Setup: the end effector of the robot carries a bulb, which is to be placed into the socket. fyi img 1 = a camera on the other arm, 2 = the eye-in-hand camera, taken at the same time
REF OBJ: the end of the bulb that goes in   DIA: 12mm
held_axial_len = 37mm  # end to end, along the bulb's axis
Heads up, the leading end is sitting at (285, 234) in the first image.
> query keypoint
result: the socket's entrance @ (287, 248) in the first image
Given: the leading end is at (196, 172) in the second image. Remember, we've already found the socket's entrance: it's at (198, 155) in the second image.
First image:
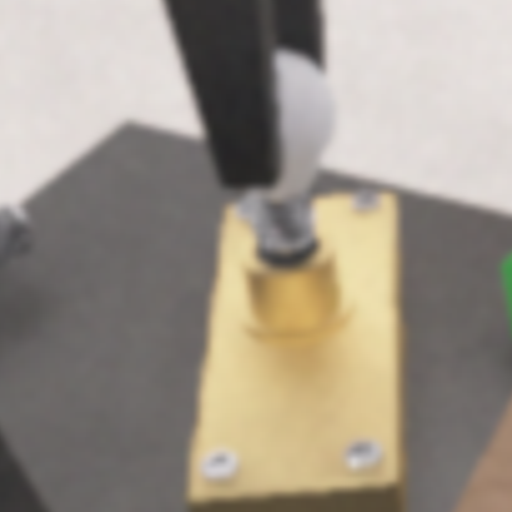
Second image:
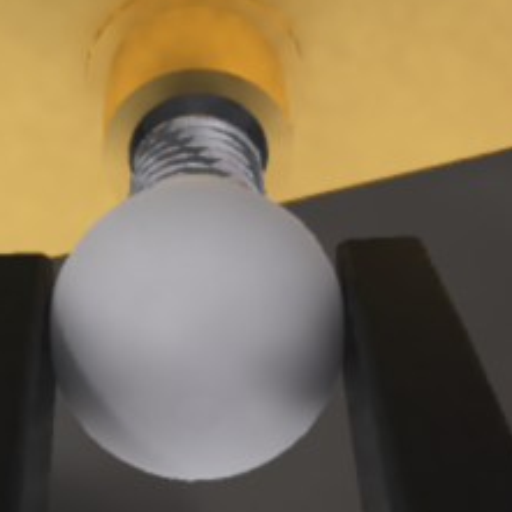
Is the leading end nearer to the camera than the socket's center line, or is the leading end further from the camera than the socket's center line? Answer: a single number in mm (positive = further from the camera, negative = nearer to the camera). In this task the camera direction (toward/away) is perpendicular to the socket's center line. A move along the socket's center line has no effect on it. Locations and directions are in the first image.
0.2
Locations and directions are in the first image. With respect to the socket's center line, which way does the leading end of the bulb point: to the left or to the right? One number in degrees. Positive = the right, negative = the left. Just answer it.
-3
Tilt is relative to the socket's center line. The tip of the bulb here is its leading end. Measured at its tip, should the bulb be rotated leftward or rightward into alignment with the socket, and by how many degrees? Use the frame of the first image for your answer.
Rightward, 3°
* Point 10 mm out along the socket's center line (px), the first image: (279, 203)
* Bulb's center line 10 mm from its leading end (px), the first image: (280, 188)
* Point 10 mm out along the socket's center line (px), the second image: (201, 212)
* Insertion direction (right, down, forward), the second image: [-0.08, -0.49, 0.87]
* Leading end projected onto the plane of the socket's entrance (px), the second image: (196, 155)
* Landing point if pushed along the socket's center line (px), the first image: (287, 247)
